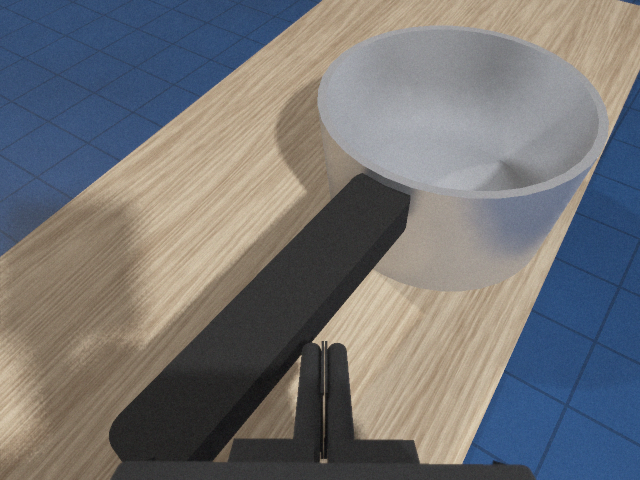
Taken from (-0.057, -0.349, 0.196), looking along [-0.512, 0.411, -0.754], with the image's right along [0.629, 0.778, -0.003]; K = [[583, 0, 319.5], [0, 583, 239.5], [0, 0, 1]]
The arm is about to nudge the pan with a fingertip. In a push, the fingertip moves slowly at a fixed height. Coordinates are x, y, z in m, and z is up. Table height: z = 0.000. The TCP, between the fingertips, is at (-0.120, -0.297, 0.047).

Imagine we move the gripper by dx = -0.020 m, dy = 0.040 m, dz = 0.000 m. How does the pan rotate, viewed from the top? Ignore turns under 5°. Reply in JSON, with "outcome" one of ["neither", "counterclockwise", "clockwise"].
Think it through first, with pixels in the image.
The push goes from (324, 369) to (379, 258).
In the image, it goes mostly up.
The center of mass is at (435, 178). Projected to the push's height, it's at (443, 137).
The push's line passes through the center of mass.
Pushing up, through the center of mass, slides it with almost no turn.
Answer: {"outcome": "neither"}

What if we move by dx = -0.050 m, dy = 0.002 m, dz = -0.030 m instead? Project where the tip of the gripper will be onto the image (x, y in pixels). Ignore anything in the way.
(243, 311)
